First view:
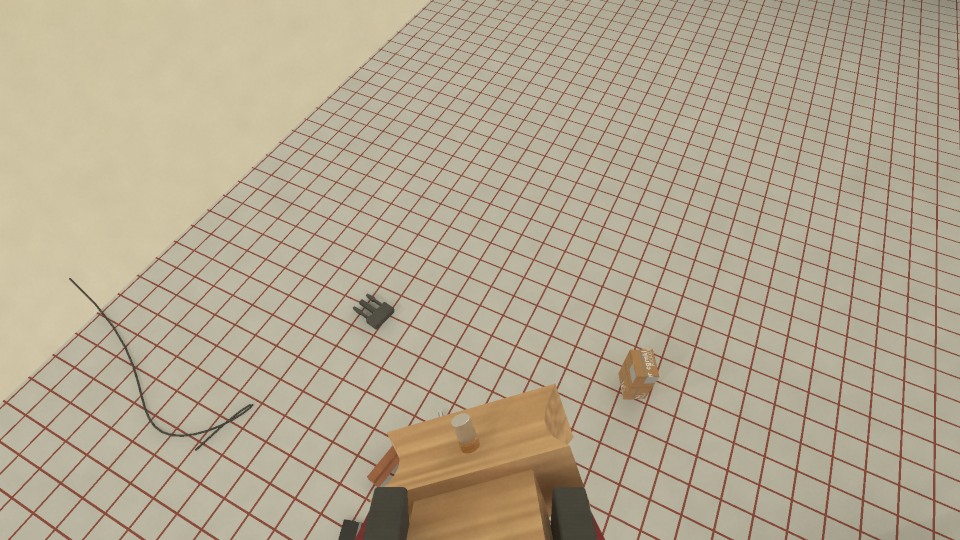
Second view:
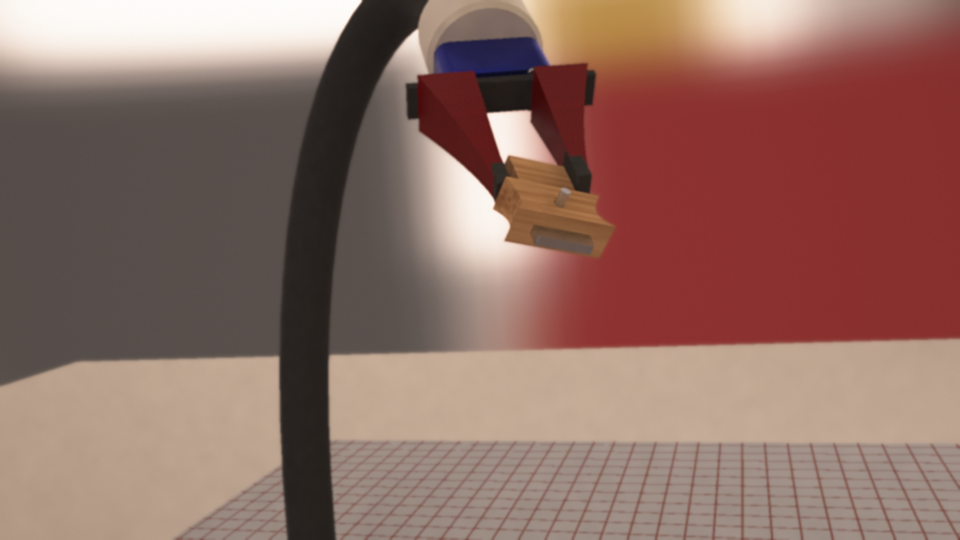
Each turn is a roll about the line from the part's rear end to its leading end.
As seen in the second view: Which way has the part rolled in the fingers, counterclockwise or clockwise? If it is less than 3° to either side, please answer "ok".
clockwise
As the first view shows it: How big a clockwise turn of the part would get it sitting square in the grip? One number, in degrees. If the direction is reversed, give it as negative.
+19
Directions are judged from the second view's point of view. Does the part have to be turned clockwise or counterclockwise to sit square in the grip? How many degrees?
counterclockwise, 19°
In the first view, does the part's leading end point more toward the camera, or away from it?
away
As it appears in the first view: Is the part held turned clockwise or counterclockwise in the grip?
counterclockwise
